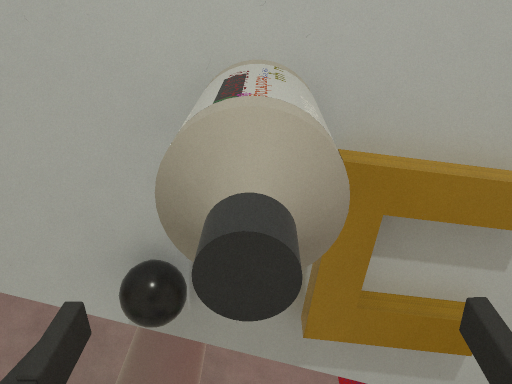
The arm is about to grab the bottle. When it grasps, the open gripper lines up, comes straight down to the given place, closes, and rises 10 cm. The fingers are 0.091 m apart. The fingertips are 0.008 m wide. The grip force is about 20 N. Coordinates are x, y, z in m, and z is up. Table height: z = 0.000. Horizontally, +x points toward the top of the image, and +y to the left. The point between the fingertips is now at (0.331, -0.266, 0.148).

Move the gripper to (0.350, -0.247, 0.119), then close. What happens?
It slips out of the fingers as they lift.

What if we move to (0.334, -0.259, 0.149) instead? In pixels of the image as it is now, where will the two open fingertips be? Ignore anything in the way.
(55, 310) and (435, 306)
